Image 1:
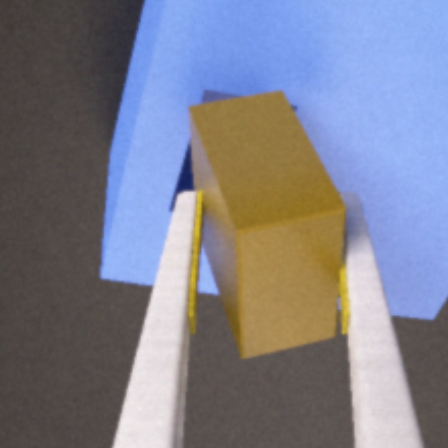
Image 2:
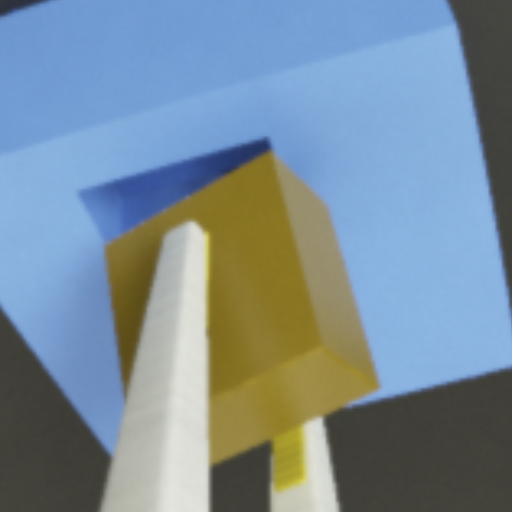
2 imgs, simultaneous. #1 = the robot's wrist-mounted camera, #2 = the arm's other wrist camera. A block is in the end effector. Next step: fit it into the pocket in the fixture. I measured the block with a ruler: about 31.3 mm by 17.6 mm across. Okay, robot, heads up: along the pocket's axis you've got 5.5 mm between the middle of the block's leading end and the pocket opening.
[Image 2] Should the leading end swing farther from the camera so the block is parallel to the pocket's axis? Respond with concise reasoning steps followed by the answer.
Leading end at [215, 221]
30 mm back along its center line: [251, 388]
If it were straight, that would be at [223, 372]
The difference has a component of 21.1 px farther from the camera
At about 4.42 px/mm, that's 21.1 / 4.42 = 4.8 mm
Its tail end leans asin(4.8 / 30) = 9° that way, so its leading end points closer to the camera
Final answer: yes
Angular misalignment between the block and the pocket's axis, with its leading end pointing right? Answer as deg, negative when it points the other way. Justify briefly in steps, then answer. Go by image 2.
Leading end at [215, 221]
30 mm back along its center line: [251, 388]
If it were straight, that would be at [223, 372]
The difference has a component of 27.6 px right
At about 7.21 px/mm, that's 27.6 / 7.21 = 3.8 mm
Its tail end leans asin(3.8 / 30) = 7° that way, so its leading end points left
Final answer: -7
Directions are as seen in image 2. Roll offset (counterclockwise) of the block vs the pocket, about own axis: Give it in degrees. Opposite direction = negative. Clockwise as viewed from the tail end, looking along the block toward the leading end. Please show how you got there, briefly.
Across its leading end, its midline runs from [139, 263] to [296, 177]
Matched to the pocket, that would run from [126, 251] to [307, 192]
So it's rolled about 16° counterclockwise
Final answer: 16
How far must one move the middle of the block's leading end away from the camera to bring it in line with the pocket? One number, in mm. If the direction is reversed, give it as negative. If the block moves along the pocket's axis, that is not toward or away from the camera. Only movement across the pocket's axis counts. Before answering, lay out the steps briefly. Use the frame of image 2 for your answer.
Image 2: leading end at [215, 221], pocket at [189, 205]
Image 1: leading end at [237, 163], pocket at [230, 161]
Let g be the gap along the axis, d the offset away from image 2's camera, and s the offset to the right in image 2
s ≈ 4.1 mm
In image 2 it looks 2.7 mm out along the axis: 0.67 g + 0.74 d - 0.01 s = 2.7
In image 1 it looks 1.3 mm across the axis (right is positive): 0.82 d + 0.58 s = 1.3
Solving: g = 5.5 mm, d = -1.3 mm
Final answer: 1.3
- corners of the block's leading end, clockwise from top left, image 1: [190, 106], [278, 90], [278, 212], [199, 228]
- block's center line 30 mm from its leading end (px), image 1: [283, 272]
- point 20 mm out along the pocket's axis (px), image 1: [235, 231]
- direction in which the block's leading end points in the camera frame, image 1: [-0.29, -0.62, 0.73]
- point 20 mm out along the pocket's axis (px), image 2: [191, 296]
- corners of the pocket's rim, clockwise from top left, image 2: [75, 191], [268, 136], [299, 219], [119, 267]
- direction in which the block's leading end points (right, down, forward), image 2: [-0.18, -0.81, 0.56]
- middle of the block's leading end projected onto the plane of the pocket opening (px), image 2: [214, 198]
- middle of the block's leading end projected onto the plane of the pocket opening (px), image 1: [235, 144]
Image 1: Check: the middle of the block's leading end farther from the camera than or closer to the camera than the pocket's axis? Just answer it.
closer
